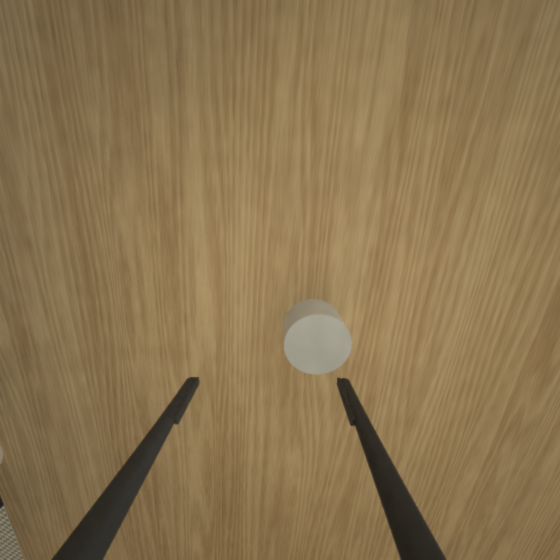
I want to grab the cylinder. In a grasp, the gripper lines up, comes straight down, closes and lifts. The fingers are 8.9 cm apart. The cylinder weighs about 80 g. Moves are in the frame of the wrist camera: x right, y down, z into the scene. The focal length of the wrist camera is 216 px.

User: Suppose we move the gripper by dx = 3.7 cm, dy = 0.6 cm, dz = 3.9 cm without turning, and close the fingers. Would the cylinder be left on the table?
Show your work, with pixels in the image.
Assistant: Open fingertips: (261, 365) and (369, 365)
Their height above the table: 4.1 cm
Way in: clear.
Between the pads: nothing. They close 0.5 cm short of it.
Answer: Yes.

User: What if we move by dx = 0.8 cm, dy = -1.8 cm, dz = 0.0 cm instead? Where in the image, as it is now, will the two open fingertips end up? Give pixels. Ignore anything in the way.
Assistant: (212, 352) and (349, 353)

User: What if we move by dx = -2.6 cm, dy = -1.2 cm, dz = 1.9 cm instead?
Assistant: (173, 351) and (294, 352)

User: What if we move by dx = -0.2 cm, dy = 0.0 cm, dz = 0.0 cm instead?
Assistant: (196, 379) and (333, 380)

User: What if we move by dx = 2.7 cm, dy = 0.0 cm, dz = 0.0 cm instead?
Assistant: (240, 379) and (378, 380)
